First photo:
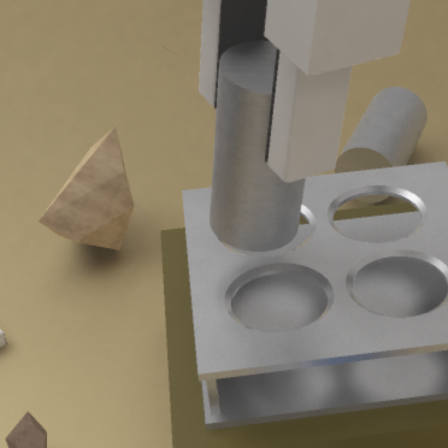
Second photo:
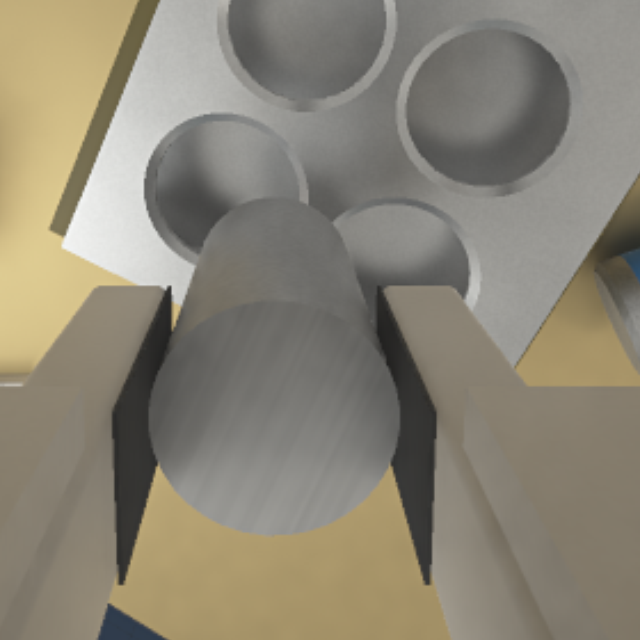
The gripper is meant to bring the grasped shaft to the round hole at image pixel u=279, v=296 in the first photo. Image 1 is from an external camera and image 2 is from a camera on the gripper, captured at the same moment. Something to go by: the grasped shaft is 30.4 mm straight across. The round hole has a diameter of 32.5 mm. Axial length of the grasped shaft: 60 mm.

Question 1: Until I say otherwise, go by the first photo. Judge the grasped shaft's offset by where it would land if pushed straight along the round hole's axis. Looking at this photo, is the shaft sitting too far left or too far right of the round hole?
It's sitting too far left.
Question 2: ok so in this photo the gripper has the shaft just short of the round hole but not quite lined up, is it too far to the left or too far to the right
too far to the left
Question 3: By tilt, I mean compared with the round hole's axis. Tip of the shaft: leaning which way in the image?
Left
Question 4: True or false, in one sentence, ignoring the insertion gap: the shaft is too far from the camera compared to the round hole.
True, it is too far from the camera.
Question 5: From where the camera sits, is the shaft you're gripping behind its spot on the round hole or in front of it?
Behind
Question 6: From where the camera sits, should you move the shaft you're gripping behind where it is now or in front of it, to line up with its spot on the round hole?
In front
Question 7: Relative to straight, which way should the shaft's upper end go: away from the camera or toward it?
Its upper end should go away from the camera.
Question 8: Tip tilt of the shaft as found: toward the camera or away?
As found, the tip is tilted 4° away from the camera.
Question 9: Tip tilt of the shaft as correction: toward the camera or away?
As correction, the tip should be tilted 4° toward the camera.
